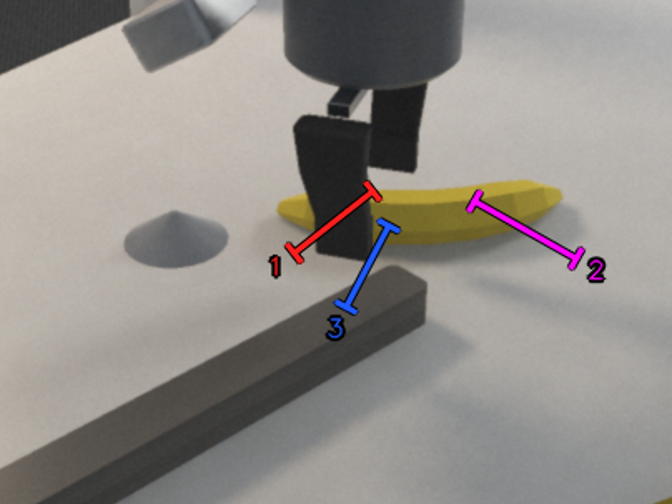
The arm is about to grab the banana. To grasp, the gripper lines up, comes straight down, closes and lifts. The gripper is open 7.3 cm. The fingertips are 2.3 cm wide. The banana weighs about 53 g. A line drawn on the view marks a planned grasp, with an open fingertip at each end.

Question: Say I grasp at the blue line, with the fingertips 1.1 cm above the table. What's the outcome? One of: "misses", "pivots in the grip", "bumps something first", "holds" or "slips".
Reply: bumps something first
